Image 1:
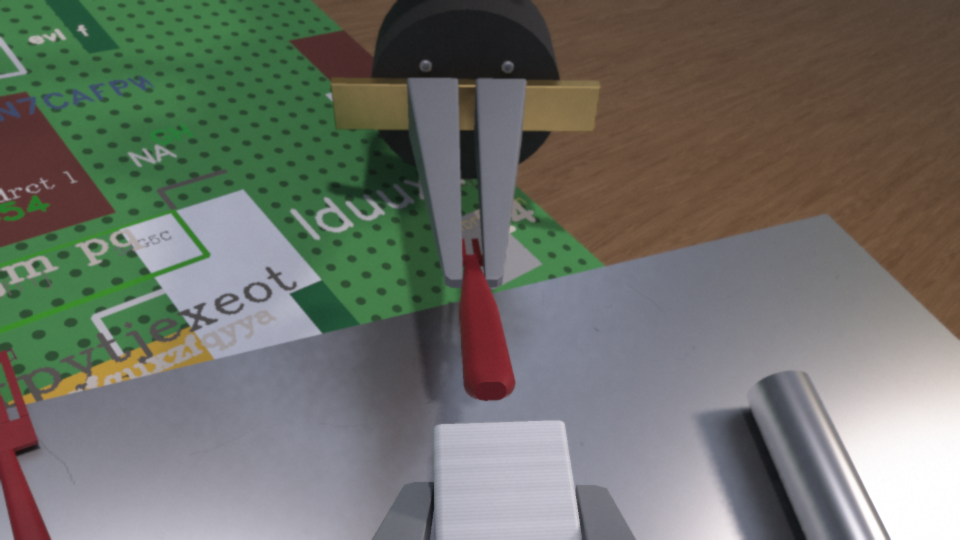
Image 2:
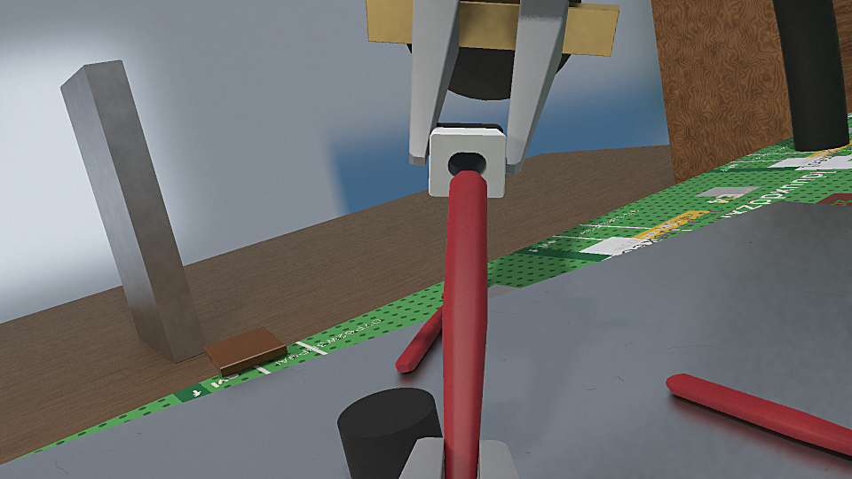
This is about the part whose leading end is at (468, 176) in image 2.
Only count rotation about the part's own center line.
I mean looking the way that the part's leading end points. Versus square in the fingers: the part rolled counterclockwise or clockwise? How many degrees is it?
1° clockwise

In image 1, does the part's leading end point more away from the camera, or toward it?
Toward

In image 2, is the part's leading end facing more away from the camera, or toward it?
Away
